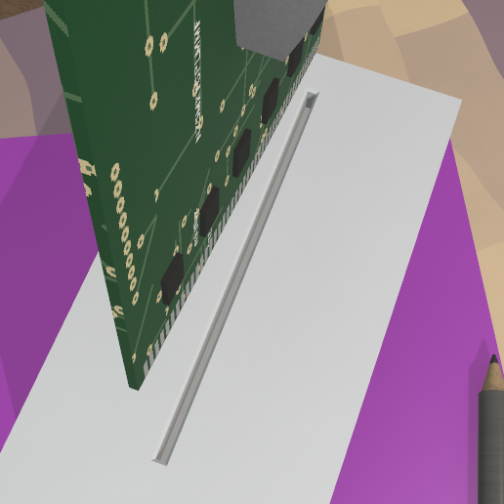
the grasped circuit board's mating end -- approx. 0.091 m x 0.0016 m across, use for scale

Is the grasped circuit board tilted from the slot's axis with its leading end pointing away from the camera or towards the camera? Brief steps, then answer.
If it were straight, the grasped circuit board would be seen about 32° from end-on
It's seen about 44° from end-on
Its top leans 44 - 32 = 12° away from the camera, so its leading end points towards the camera
Answer: towards
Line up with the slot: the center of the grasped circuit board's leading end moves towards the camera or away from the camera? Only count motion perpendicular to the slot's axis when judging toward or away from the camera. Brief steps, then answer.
Leading end at (240, 188), slot at (243, 258)
Gap along the axis ≈ 18.9 mm
Pushed straight in, it lands at (240, 237)
Its miss has a component of 21.0 px away from the camera
Scale that way ≈ 4.24 px/mm
Offset = 21.0 / 4.24 = 5.0 mm
Answer: towards
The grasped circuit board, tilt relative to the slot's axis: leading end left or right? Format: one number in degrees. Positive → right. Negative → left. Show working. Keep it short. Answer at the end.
Leading end at (240, 188)
20 mm back along its center line: (246, 97)
If it were straight, that would be at (239, 117)
The difference has a component of 7.0 px right
At about 6.33 px/mm, that's 7.0 / 6.33 = 1.1 mm
Its top leans asin(1.1 / 20) = 3° that way, so its leading end points left
Answer: -3
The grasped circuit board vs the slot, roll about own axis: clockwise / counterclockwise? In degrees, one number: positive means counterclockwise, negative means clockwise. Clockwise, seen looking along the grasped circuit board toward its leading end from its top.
-1
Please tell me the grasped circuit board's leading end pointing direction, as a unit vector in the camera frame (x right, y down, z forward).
[-0.08, 0.47, 0.88]
